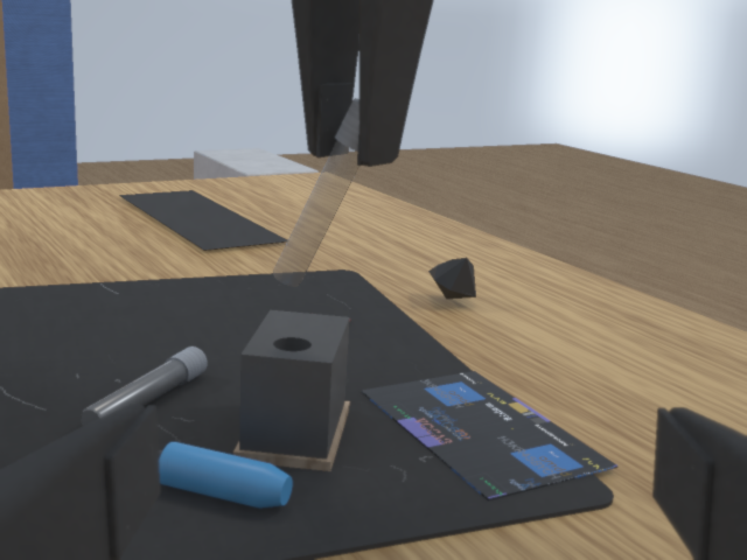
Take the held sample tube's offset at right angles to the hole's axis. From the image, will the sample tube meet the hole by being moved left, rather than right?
No
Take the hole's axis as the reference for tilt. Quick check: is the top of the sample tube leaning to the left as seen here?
No.
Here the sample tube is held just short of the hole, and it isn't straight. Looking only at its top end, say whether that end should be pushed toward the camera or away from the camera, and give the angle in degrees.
Away from the camera, 5°
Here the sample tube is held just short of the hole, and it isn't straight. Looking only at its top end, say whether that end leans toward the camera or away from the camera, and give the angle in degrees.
Toward the camera, 5°
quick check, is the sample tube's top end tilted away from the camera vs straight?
no
